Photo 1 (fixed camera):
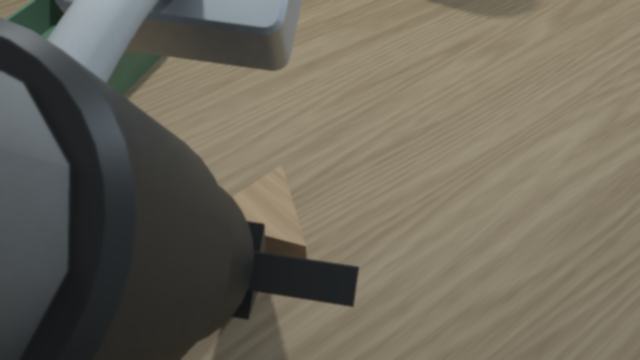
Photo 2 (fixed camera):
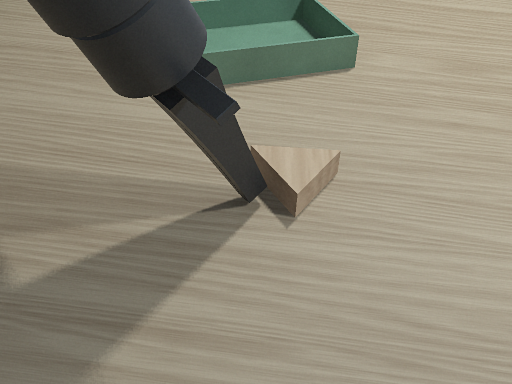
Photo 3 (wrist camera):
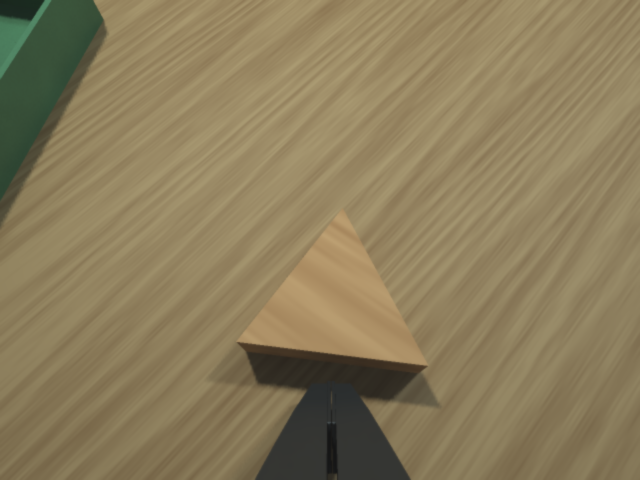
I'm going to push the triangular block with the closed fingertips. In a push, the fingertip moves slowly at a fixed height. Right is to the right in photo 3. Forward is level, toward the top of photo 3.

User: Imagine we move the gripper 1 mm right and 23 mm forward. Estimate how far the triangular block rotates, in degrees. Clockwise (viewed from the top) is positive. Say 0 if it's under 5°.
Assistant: 0
